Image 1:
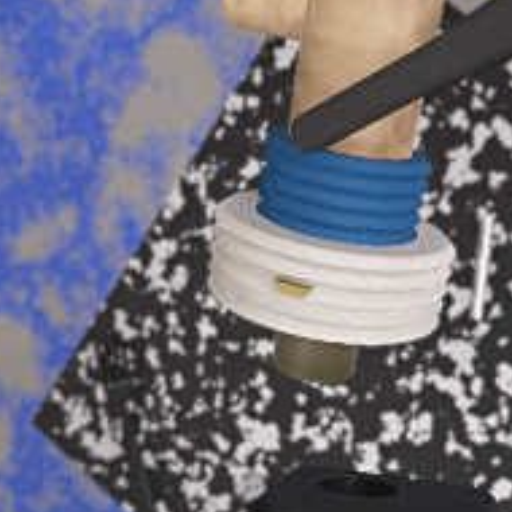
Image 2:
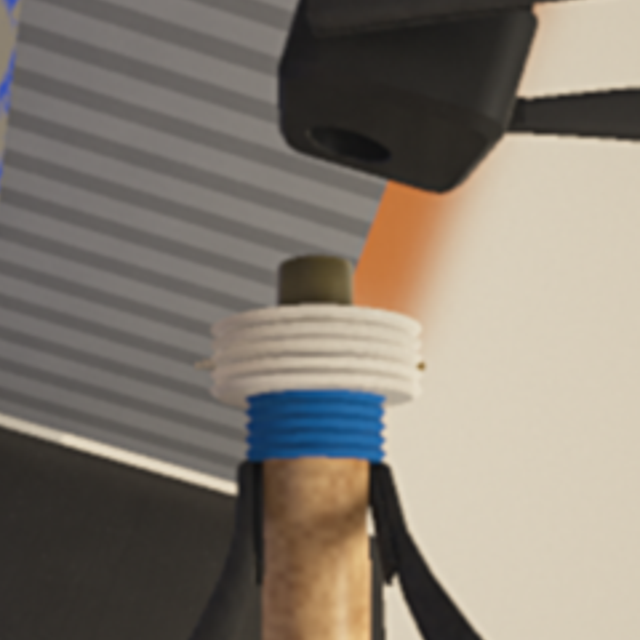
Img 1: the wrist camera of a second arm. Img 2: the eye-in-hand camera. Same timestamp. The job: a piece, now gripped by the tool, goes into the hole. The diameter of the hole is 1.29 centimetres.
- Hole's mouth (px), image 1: (358, 485)
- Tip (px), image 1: (312, 366)
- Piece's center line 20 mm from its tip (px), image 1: (335, 234)
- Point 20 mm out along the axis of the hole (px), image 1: (371, 355)
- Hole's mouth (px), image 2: (349, 146)
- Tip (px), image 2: (315, 266)
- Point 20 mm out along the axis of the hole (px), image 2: (310, 272)
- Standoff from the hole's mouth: 17.5 mm
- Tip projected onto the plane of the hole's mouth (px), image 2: (346, 163)
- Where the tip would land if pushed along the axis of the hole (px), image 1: (303, 478)
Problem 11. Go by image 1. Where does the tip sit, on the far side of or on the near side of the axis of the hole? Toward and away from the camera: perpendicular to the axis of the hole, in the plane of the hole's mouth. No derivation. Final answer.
Far side
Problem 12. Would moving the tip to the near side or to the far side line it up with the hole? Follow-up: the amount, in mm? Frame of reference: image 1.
Near side, 1.5 mm
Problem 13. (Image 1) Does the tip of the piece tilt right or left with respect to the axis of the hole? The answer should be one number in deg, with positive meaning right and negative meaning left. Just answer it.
-5
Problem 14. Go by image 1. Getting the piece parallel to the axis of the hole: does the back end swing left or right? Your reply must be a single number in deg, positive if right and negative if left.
-5
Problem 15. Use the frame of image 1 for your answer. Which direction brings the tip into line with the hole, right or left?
Right
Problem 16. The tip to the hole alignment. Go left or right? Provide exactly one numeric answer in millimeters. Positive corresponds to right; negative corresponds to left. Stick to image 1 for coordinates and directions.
+8.6
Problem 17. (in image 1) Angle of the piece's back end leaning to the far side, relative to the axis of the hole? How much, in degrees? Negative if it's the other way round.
-18
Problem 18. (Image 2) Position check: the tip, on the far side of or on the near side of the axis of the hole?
Far side
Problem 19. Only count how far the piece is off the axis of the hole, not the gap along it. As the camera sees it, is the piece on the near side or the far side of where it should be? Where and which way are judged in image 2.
the far side
